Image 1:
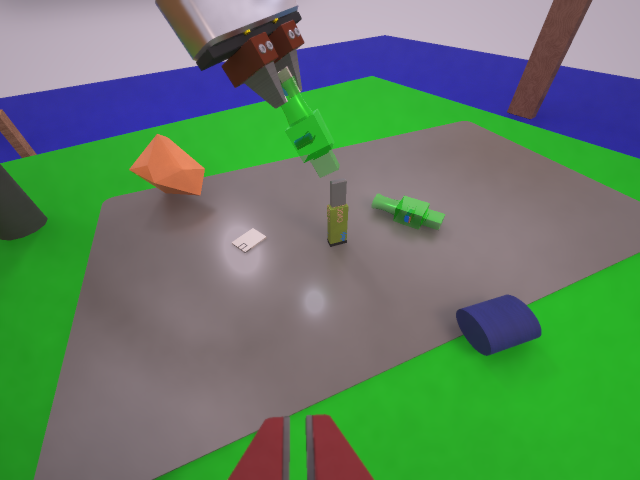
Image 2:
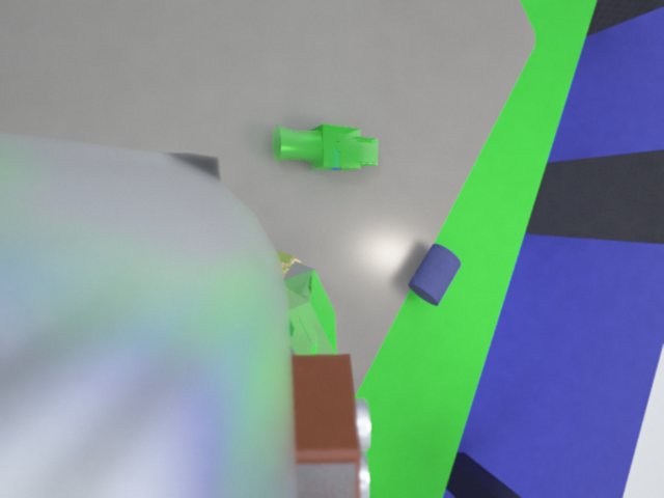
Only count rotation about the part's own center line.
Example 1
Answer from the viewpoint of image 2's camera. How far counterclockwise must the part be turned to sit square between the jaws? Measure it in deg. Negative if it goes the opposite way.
-23
